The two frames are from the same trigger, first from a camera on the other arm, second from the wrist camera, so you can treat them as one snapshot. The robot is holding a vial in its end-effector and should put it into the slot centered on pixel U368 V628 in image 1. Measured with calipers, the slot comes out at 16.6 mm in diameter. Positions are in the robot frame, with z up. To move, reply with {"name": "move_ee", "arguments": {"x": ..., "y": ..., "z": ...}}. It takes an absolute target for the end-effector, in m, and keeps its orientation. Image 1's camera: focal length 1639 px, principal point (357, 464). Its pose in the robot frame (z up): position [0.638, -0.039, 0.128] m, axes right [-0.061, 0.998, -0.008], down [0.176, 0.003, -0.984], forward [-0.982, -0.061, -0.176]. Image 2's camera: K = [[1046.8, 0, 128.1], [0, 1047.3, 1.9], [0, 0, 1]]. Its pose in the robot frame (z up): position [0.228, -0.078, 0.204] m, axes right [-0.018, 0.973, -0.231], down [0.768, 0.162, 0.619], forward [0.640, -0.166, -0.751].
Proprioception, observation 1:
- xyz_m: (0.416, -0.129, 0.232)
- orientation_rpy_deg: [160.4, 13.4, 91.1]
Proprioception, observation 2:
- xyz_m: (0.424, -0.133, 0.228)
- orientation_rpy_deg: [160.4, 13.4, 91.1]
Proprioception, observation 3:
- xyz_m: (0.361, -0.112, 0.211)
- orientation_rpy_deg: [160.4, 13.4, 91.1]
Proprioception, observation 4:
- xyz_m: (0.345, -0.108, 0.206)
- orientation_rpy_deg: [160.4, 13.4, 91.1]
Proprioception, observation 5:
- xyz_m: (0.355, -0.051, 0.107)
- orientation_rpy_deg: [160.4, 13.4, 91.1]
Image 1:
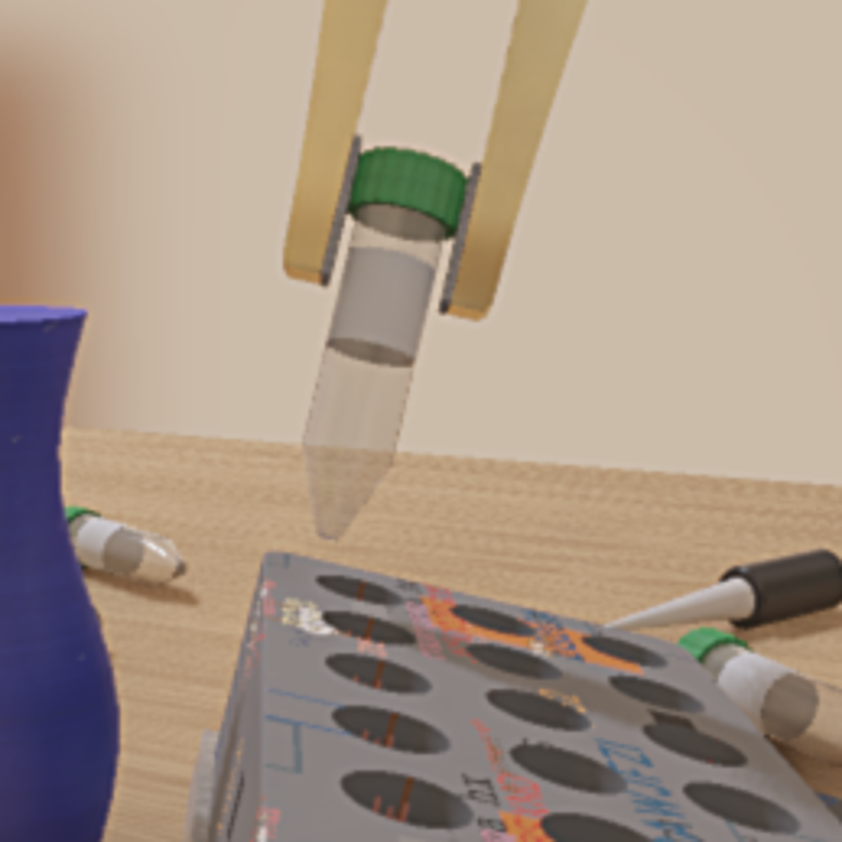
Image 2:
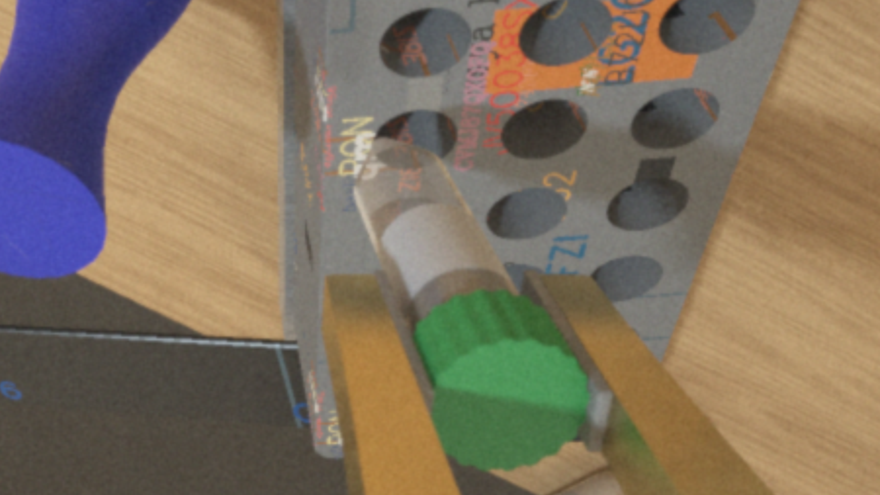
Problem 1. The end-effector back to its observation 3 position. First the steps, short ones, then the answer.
Now at (0.355, -0.051, 0.107)
Move by (0.006, -0.061, 0.104)
x: 0.355 + 0.006 = 0.361
y: -0.051 - 0.061 = -0.112
z: 0.107 + 0.104 = 0.211
Answer: {"name": "move_ee", "arguments": {"x": 0.361, "y": -0.112, "z": 0.211}}
